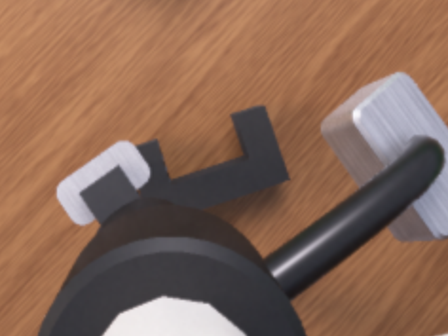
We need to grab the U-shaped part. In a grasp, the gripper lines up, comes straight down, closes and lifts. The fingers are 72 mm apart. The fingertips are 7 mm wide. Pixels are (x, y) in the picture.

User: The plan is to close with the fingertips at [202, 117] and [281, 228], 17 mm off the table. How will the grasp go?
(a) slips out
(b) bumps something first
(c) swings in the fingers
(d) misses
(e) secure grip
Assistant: e
